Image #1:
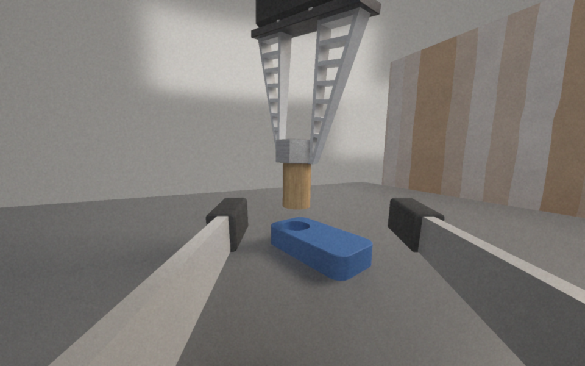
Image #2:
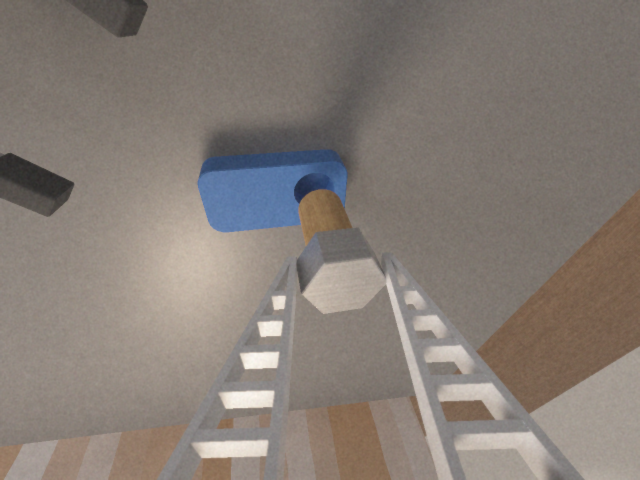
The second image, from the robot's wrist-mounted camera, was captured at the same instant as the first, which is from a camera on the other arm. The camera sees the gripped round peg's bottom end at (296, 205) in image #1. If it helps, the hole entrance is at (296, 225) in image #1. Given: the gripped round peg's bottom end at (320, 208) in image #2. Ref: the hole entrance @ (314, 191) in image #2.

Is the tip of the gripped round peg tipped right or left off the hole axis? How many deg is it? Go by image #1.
0°

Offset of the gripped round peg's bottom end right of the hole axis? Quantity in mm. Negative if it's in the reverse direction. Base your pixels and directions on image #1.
-0.1

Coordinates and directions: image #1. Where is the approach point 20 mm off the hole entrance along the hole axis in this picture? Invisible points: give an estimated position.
(296, 204)

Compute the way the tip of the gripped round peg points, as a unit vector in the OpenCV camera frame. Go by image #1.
[-0.02, 0.99, 0.14]

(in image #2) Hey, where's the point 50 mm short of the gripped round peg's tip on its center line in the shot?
(340, 271)

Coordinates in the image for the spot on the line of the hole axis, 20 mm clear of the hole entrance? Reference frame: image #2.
(320, 209)

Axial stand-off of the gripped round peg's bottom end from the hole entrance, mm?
18.9 mm

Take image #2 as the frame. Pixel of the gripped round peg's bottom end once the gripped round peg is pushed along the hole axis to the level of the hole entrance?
(314, 191)

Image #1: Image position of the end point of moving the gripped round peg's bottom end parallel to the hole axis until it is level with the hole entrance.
(295, 225)
